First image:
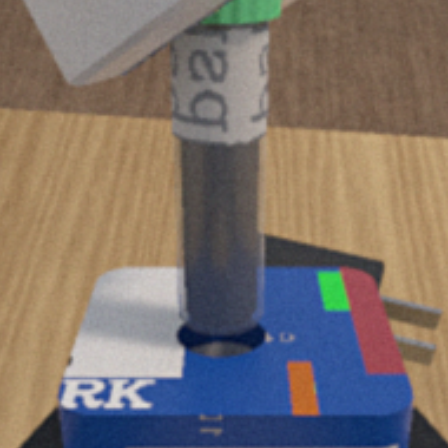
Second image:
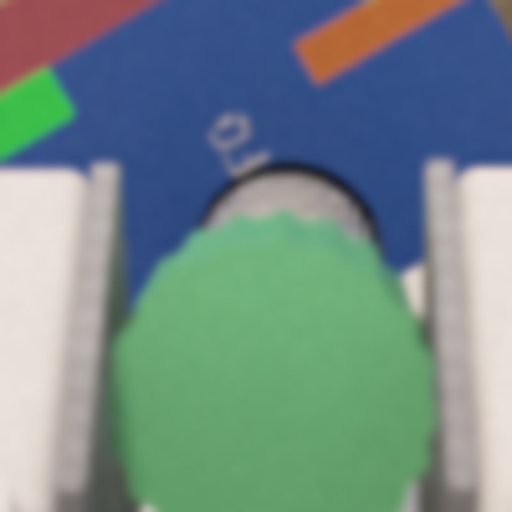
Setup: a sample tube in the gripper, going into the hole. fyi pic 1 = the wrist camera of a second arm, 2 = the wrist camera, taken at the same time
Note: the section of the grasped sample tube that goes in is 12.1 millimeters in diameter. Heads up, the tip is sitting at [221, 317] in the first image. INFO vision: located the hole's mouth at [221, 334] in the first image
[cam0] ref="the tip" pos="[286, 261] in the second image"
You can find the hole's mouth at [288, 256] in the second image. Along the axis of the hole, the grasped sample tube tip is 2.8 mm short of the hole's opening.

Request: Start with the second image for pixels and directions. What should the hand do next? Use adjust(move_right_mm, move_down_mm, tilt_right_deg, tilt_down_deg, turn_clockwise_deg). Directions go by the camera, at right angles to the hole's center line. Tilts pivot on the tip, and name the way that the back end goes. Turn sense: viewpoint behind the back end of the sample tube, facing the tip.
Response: adjust(0.1, -0.1, 0, 0, 0)
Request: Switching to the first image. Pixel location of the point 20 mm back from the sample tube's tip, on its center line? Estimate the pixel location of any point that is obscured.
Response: [220, 184]
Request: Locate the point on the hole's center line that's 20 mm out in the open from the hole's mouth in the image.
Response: [220, 204]
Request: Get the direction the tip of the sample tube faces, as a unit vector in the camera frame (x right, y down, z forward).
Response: [0.00, 0.89, 0.45]
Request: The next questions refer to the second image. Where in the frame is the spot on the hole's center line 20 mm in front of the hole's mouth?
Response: [284, 294]
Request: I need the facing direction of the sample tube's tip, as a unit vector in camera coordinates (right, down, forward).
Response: [0.03, -0.09, 1.00]
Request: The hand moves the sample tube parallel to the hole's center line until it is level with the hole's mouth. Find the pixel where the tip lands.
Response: [287, 257]
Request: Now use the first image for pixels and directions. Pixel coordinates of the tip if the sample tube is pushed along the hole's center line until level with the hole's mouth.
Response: [221, 333]
